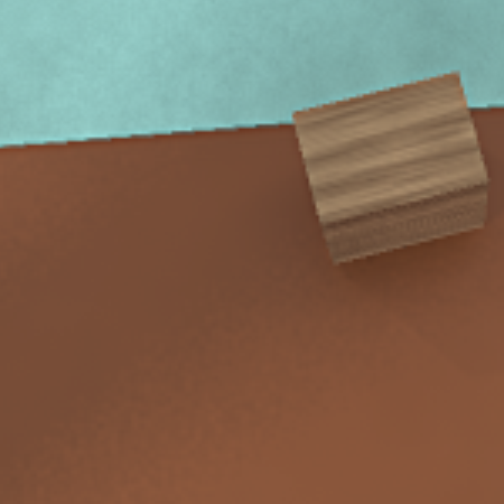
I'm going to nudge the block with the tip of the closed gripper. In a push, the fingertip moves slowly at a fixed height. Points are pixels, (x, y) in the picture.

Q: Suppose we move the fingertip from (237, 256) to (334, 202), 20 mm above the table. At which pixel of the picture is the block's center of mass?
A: (392, 172)

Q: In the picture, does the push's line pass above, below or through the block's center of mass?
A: Through it

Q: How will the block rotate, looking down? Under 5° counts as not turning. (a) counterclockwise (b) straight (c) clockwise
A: b
